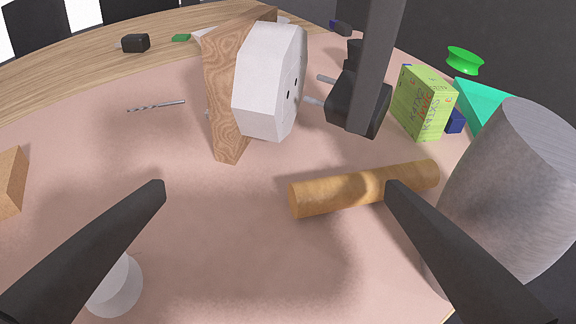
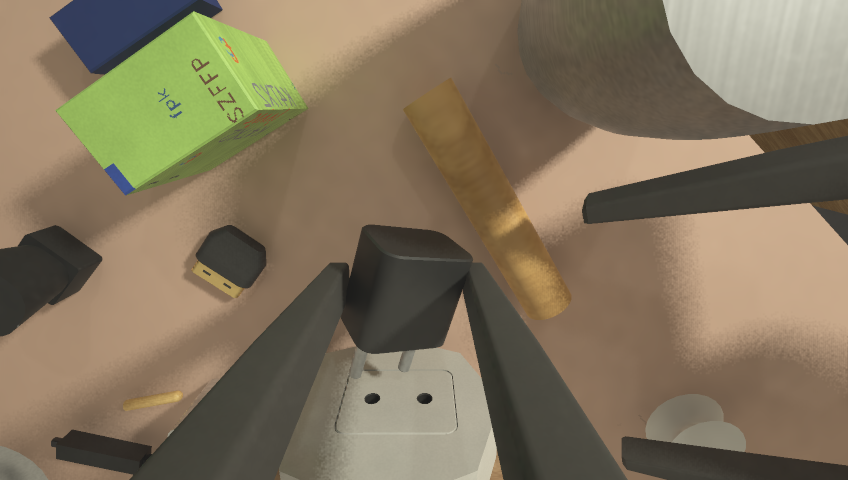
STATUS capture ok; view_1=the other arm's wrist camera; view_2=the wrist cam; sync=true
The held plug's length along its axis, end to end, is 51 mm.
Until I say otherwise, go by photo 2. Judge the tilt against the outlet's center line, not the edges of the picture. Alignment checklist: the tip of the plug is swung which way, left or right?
left
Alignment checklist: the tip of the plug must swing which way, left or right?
right
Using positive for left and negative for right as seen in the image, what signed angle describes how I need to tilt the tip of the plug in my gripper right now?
-16°
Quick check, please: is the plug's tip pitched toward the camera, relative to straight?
No
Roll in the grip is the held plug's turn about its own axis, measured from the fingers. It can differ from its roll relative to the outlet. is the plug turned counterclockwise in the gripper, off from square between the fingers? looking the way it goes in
yes
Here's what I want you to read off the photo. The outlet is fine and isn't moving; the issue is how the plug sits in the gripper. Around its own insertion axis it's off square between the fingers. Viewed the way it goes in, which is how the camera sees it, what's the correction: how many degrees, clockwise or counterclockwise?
29 degrees clockwise
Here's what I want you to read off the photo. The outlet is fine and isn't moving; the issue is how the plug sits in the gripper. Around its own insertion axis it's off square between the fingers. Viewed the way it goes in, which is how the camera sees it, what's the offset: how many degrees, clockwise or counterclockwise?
29 degrees counterclockwise
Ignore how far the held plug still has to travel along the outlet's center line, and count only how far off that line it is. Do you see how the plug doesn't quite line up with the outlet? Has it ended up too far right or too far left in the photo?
It's ended up too far left.
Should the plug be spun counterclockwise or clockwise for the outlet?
Clockwise
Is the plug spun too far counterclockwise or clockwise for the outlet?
Counterclockwise
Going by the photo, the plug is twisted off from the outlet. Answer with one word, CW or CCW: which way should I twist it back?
CW
